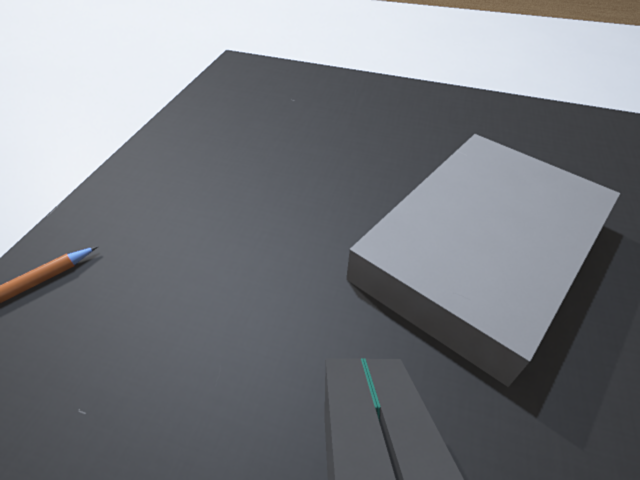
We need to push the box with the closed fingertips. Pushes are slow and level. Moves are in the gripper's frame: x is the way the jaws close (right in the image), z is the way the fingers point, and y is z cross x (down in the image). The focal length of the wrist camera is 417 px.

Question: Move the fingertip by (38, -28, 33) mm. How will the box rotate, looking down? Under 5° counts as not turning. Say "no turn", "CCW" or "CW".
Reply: no turn

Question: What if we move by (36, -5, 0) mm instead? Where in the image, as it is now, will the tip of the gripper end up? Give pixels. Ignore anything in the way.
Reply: (456, 376)

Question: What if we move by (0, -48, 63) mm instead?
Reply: (350, 241)
